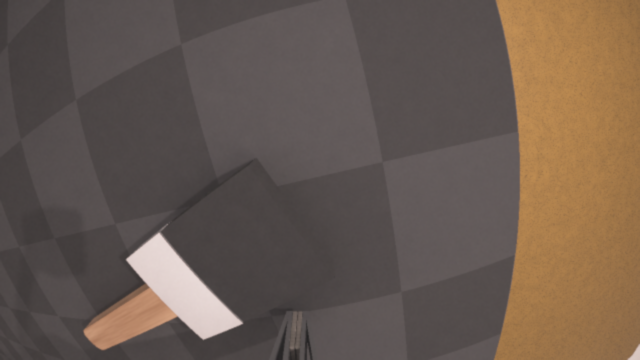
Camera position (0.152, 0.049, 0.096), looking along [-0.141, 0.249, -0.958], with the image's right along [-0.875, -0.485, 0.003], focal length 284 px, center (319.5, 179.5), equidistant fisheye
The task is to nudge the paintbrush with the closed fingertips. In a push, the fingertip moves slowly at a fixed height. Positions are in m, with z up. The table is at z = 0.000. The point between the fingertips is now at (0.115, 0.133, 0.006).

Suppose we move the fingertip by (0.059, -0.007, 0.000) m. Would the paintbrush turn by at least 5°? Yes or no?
Yes

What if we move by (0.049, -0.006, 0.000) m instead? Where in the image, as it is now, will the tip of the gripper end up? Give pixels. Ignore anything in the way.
(197, 264)

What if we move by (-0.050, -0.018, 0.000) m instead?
(412, 329)
